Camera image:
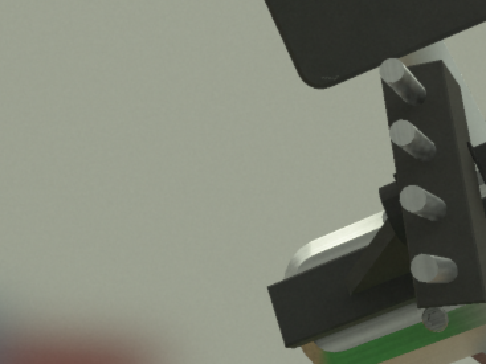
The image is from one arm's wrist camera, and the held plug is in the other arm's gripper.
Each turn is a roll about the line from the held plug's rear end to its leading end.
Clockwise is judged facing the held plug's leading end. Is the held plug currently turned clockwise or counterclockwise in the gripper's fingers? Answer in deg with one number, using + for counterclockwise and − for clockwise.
-15
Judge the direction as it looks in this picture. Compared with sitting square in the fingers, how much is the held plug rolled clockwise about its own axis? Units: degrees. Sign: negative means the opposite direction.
15
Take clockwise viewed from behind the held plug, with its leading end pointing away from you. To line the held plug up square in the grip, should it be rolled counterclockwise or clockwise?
clockwise
